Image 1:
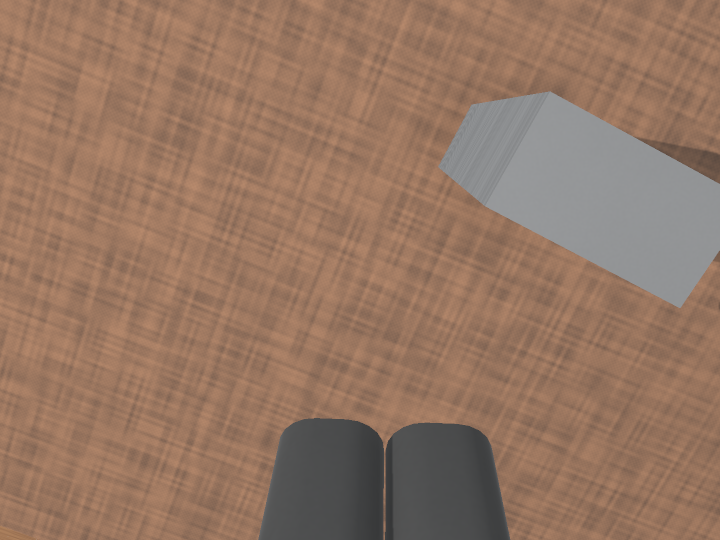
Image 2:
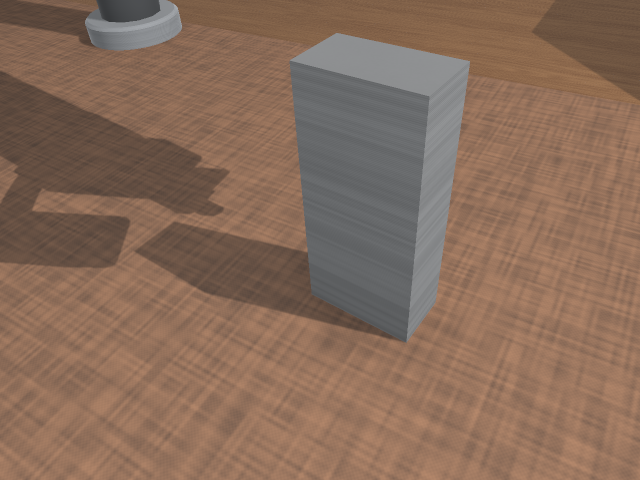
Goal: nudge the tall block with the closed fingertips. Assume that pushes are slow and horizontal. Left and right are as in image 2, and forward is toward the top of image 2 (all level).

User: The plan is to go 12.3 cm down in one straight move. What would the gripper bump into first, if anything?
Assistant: Nothing
